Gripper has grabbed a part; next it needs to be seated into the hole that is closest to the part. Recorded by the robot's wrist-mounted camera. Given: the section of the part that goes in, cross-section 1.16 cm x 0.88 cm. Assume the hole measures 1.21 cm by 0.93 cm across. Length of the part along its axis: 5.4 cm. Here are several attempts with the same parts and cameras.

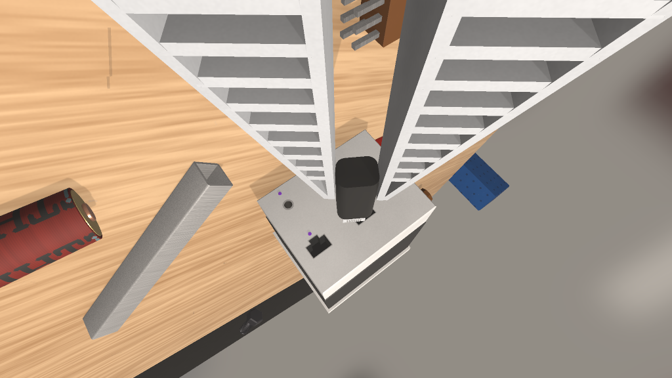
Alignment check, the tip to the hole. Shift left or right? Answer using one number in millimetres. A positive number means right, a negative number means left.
5
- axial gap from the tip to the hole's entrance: 9 mm

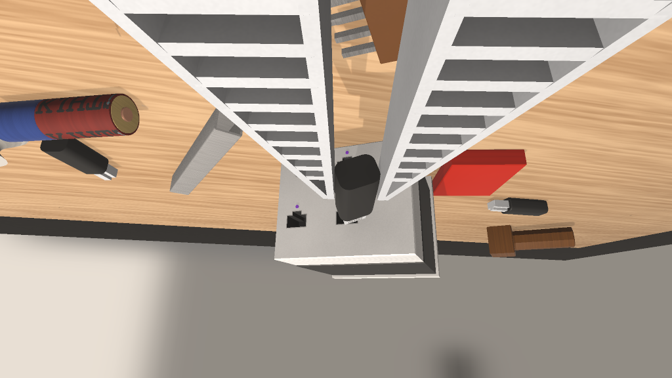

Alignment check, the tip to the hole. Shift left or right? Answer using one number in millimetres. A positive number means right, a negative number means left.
-4
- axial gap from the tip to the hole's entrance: 3 mm

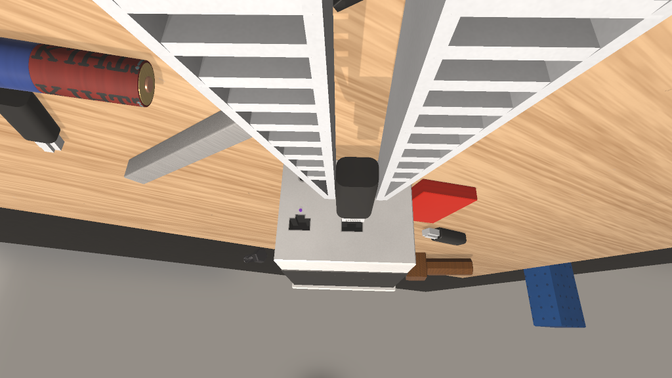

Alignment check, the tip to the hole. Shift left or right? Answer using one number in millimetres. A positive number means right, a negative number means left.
0
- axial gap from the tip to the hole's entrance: 18 mm

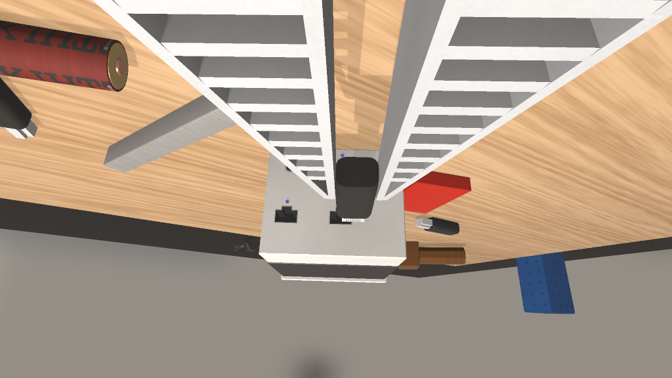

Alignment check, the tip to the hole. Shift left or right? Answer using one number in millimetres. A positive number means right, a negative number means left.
-7
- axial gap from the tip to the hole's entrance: 9 mm

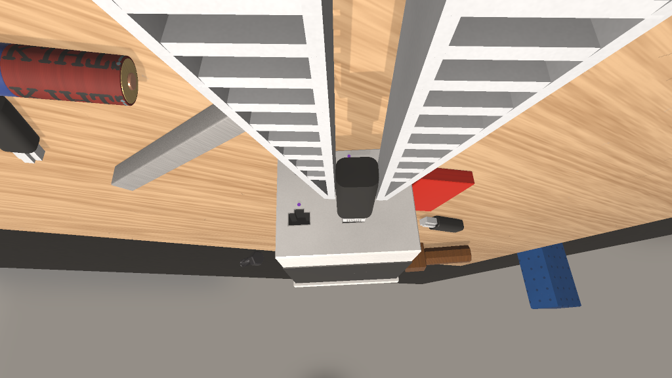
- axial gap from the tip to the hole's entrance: 11 mm

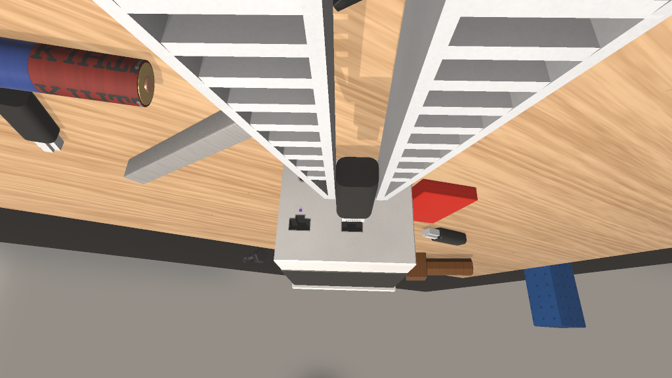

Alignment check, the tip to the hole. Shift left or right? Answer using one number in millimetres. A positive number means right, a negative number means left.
0
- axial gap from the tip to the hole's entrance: 17 mm

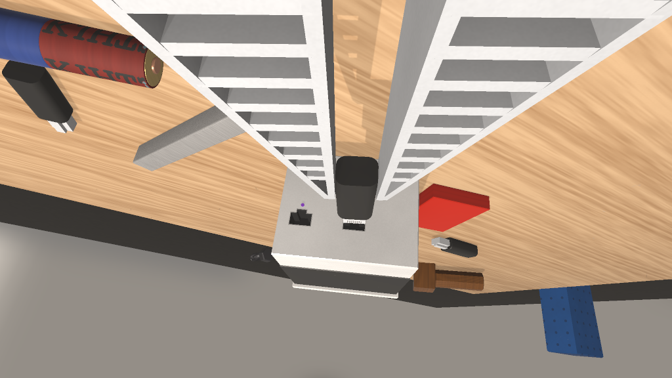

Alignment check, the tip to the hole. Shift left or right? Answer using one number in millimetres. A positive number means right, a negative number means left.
0
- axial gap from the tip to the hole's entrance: 11 mm

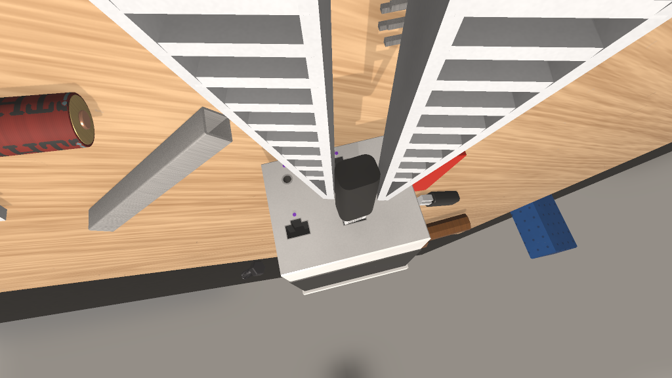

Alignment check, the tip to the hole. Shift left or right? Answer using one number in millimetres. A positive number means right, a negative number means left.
0
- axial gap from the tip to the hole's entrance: 0 mm
